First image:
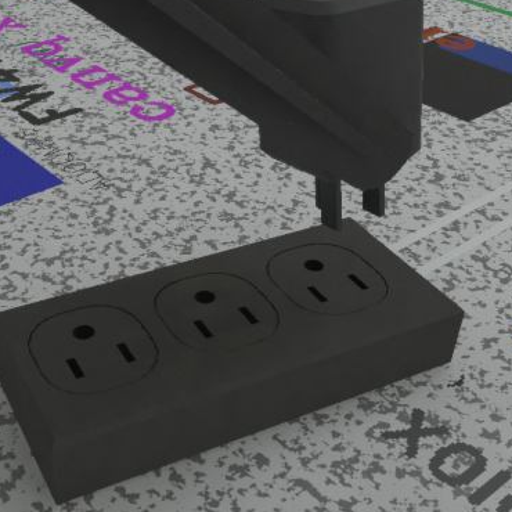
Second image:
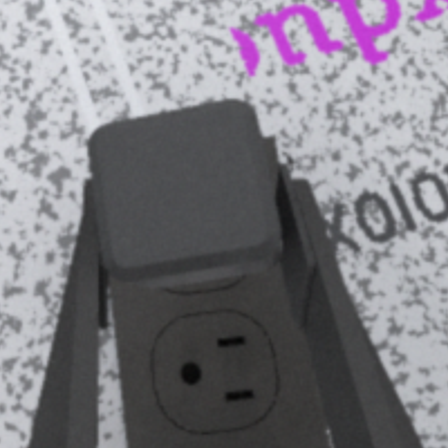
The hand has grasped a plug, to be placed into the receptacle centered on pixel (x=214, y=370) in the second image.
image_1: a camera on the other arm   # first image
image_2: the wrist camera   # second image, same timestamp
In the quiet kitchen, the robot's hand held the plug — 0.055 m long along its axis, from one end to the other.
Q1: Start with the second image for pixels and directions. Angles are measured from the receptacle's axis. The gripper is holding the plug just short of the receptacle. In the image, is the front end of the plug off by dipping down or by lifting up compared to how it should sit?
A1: up
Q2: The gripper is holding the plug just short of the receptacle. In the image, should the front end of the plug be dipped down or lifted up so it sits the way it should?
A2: down
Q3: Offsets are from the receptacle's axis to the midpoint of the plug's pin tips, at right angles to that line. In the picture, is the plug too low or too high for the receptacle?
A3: It's too high in the picture.
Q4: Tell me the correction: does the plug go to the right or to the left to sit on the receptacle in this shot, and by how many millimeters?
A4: To the right, 2.6 millimeters
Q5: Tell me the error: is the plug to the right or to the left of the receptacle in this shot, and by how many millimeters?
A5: To the left, 2.6 millimeters
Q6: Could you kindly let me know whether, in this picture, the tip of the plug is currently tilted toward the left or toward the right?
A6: The tip is tilted toward the right.
